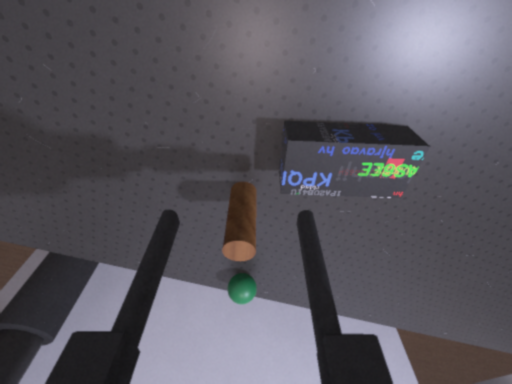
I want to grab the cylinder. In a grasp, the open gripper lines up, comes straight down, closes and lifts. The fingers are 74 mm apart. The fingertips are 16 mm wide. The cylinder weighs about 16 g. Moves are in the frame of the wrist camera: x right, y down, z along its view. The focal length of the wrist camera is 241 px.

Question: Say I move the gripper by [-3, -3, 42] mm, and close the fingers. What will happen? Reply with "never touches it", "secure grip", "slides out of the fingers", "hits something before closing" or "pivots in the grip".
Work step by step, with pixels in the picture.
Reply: Open fingertips: [191, 208] and [284, 209]
Their height above the table: 25 mm
Way in: clear.
The fingers overlap it by 39 mm from their tips.
Width at the pads: 22 mm
Once gripped, the pads press on it head-on.
Weight: about 16 g
Center of mass: [241, 217], 4 mm horizontally from the middle of where it's gripped
The pads can hold that.
Answer: secure grip

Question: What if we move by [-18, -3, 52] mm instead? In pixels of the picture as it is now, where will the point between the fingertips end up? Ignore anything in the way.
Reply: [220, 208]

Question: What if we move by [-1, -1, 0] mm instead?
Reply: [235, 217]

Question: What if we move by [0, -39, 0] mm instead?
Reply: [237, 156]

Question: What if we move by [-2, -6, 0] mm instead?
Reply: [233, 209]

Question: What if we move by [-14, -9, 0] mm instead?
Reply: [215, 203]

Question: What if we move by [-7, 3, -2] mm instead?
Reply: [226, 223]

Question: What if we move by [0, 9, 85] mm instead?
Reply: [244, 218]
